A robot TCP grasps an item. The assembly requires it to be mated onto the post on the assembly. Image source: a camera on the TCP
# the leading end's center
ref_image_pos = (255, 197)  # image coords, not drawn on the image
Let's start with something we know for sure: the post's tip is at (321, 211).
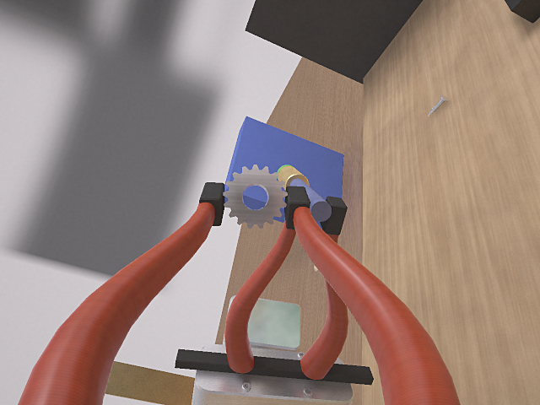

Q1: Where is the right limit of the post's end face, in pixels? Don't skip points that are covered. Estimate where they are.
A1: (331, 211)
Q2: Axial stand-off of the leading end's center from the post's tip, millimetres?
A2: 5 mm
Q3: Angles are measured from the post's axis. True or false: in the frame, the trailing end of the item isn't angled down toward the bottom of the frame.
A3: True
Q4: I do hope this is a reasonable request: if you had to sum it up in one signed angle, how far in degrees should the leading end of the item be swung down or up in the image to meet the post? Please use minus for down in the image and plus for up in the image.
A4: +13°
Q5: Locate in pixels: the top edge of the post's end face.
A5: (321, 201)
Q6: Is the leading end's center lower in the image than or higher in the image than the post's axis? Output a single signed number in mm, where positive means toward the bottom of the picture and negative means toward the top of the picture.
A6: -8
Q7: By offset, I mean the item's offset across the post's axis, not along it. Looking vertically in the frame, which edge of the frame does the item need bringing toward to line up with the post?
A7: The bottom edge
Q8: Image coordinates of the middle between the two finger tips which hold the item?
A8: (255, 196)
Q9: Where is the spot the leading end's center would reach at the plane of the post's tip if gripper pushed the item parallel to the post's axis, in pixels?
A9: (254, 195)
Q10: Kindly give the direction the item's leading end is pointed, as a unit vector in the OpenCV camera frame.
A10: [-0.05, 0.02, 1.00]
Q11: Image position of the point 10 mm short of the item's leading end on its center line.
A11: (255, 197)
